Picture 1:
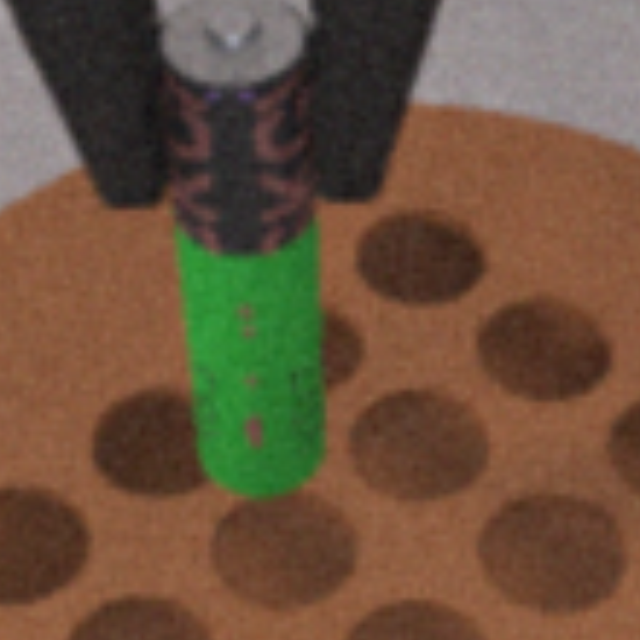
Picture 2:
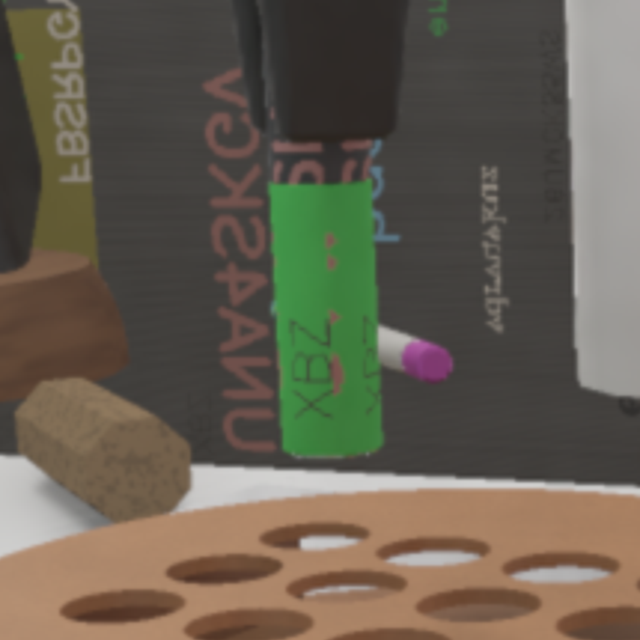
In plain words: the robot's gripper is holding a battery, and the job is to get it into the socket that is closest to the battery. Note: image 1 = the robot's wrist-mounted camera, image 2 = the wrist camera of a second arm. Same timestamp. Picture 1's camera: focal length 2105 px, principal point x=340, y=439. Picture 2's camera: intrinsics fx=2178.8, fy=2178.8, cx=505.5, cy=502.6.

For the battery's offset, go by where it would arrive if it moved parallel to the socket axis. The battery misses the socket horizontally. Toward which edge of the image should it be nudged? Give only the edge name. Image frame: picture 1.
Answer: right
